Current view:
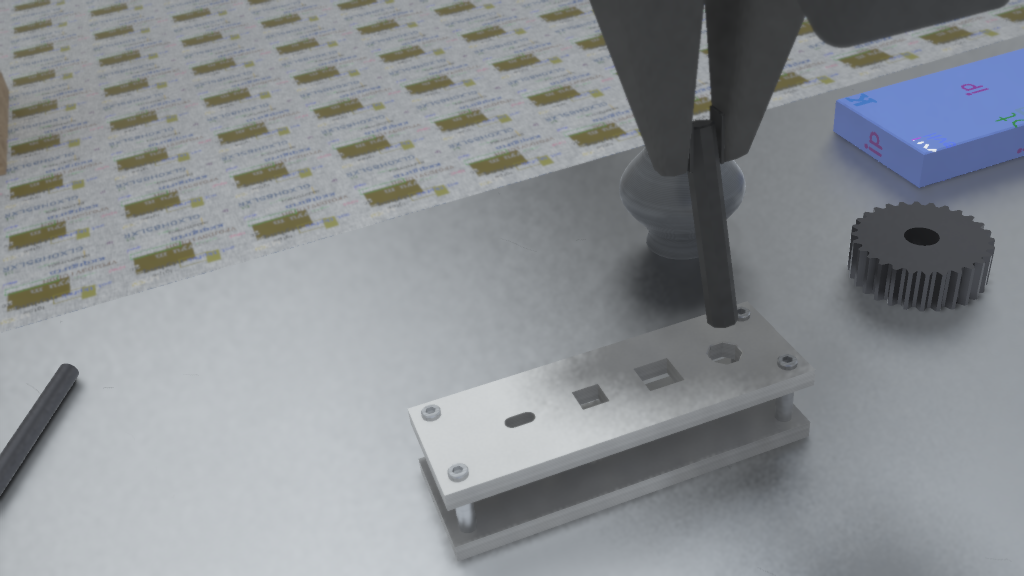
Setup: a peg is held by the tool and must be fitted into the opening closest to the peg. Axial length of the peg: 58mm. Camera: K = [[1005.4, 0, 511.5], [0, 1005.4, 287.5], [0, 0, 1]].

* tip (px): (722, 322)
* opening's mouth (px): (724, 352)
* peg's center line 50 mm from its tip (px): (701, 151)
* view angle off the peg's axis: 64.7 degrees
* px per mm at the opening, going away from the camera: 2.2
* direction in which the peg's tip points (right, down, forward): [0.19, 0.91, 0.37]
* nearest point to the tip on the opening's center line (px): (725, 321)
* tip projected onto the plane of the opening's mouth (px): (722, 353)
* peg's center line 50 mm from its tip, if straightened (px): (727, 165)
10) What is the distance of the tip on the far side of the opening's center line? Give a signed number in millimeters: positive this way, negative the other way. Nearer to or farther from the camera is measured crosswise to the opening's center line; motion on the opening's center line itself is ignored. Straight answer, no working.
-0.4
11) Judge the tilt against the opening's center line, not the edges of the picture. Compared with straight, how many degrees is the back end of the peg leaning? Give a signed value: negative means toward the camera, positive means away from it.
+12.3°
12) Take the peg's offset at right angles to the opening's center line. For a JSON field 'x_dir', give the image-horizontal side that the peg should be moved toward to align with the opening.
right
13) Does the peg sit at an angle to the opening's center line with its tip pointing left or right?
right
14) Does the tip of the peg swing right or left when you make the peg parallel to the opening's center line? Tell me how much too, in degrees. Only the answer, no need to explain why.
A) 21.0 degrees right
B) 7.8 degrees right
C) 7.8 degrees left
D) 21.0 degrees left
C
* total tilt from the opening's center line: 14.5 degrees
